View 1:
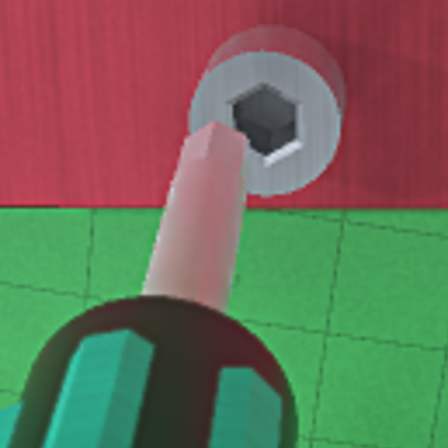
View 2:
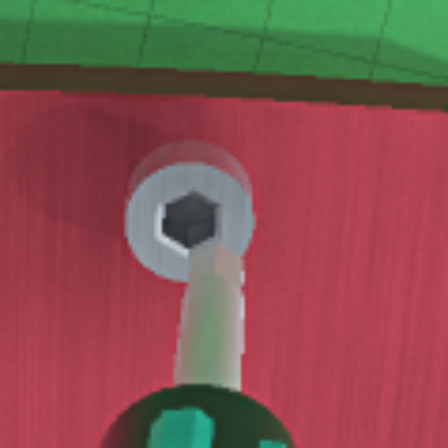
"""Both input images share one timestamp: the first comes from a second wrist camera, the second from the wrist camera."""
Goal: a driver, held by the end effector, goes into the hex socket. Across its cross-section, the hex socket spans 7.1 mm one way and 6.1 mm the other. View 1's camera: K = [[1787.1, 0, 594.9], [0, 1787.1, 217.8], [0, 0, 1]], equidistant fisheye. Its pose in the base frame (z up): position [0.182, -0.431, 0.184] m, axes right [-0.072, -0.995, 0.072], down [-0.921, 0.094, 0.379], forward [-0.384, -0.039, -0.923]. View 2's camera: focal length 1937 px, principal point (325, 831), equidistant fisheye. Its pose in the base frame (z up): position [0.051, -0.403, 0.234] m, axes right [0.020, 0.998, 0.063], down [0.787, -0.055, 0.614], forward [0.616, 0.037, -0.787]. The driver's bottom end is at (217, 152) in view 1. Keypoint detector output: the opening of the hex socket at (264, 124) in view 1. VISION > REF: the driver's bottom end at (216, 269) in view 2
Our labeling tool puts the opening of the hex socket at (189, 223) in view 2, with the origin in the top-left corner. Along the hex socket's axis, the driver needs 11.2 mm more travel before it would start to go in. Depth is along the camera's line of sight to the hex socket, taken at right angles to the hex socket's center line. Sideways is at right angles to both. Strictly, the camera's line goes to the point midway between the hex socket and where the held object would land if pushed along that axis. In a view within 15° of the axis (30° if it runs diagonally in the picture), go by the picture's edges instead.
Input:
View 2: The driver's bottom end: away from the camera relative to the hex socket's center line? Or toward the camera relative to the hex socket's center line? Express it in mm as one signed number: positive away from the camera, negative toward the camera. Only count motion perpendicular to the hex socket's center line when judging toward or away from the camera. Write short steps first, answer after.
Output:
View 2: tip at (216, 269), hex socket at (189, 223)
View 1: tip at (217, 152), hex socket at (264, 124)
Let g be the gap along the axis, d the offset away from view 2's camera, and s the offset to the right in view 2
s ≈ 2.9 mm
In view 2 it looks 5.1 mm out along the axis: 0.34 g + 0.94 d - 0.02 s = 5.1
In view 1 it looks 3.6 mm out along the axis: 0.35 g - 0.87 d + 0.36 s = 3.6
Solving: g = 11.0 mm, d = 1.5 mm
Answer: 1.5

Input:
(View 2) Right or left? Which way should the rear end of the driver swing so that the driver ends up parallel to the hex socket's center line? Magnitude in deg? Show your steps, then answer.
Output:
Tip at (216, 269)
30 mm back along its center line: (206, 381)
If it were straight, that would be at (221, 381)
The difference has a component of 14.5 px left
At about 10.43 px/mm, that's 14.5 / 10.43 = 1.4 mm
Its rear end leans asin(1.4 / 30) = 3° that way, so its tip points right
Answer: right, 3°
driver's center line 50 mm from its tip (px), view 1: (159, 420)
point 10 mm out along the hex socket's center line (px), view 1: (253, 160)
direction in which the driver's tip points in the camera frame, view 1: [-0.12, -0.38, 0.92]
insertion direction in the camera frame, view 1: [-0.07, -0.38, 0.92]
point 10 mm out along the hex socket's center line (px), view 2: (189, 253)
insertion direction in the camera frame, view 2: [-0.06, -0.61, 0.79]
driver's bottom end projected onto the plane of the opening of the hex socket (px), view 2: (215, 234)
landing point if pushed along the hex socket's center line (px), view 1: (232, 112)
